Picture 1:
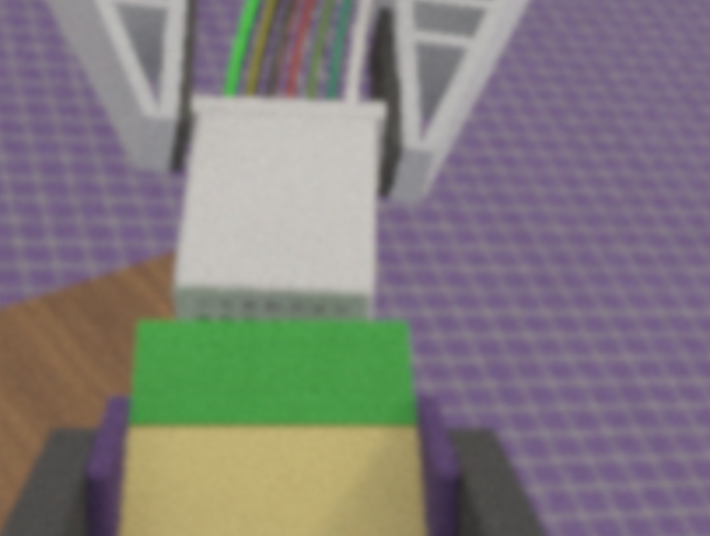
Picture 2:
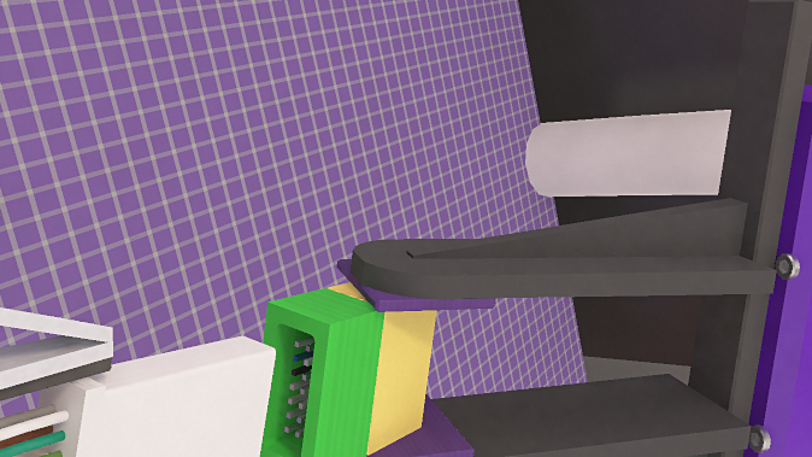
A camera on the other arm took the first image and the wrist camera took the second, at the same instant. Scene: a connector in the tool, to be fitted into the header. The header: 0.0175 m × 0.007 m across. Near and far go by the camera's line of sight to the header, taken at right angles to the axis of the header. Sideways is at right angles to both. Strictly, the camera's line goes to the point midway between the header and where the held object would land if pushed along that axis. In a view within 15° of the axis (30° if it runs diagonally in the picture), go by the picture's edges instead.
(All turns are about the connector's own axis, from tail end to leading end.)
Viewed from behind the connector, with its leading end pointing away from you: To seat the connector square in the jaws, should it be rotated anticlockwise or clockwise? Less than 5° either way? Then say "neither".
Anticlockwise
